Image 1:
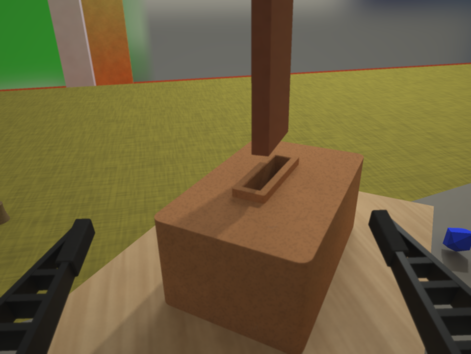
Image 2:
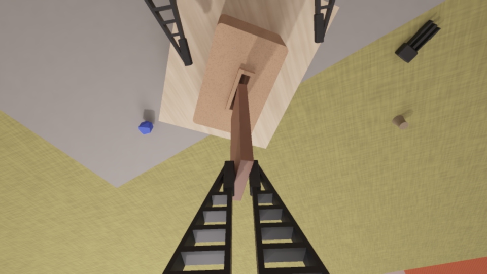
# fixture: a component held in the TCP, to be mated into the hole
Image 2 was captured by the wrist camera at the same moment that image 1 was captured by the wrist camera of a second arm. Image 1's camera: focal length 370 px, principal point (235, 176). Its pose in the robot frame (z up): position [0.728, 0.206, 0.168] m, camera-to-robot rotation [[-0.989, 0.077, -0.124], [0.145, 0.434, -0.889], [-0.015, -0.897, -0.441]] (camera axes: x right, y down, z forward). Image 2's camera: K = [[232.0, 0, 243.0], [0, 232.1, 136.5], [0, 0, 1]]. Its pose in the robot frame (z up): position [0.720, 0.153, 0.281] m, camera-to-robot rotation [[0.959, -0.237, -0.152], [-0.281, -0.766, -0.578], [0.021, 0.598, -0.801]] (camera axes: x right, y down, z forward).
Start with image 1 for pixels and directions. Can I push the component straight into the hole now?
Not yet. Swing the component's back end 3° toward the camera, pivoting on its leading end. Turn it 7° clockwise, as seen from its back end. Shift the component 0.9 mm left and 2.1 mm toward the camera. Then slide it straight in.
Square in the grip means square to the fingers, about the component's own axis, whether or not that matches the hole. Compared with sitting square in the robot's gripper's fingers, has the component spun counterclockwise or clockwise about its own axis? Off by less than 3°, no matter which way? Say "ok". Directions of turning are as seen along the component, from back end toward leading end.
Clockwise
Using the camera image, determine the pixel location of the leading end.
(271, 142)
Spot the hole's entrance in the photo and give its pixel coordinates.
(268, 170)
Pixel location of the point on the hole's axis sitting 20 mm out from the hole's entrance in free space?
(269, 124)
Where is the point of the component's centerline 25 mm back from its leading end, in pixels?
(272, 79)
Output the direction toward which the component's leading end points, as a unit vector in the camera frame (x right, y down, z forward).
[0.02, 0.92, 0.39]
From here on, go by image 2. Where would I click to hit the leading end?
(238, 102)
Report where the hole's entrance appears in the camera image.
(239, 93)
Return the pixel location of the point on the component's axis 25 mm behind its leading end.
(238, 120)
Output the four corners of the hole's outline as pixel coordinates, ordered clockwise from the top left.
(241, 73), (250, 76), (237, 111), (229, 109)
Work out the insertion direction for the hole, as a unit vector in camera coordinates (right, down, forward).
[-0.02, -0.60, 0.80]
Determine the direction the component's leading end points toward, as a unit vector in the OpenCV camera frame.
[-0.03, -0.64, 0.77]
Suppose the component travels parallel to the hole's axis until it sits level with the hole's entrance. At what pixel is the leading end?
(238, 95)
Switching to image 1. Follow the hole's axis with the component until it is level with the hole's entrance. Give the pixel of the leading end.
(270, 168)
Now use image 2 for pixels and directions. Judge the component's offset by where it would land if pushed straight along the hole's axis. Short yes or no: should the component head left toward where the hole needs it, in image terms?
No
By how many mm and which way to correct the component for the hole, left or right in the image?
0.8 mm right
